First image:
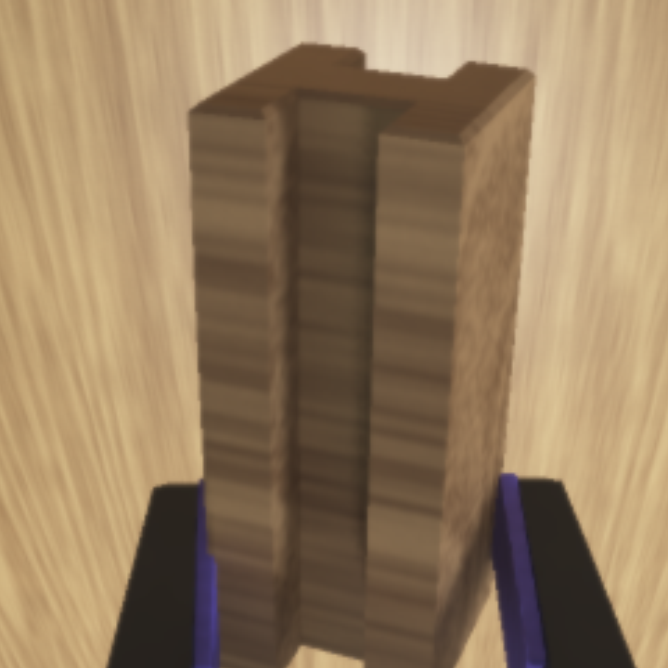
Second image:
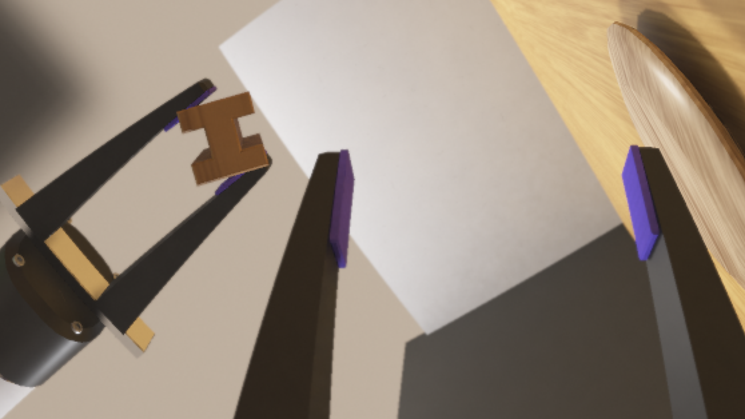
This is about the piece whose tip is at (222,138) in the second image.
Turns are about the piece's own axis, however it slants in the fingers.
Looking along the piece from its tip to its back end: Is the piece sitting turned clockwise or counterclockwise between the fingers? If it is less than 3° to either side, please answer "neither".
clockwise
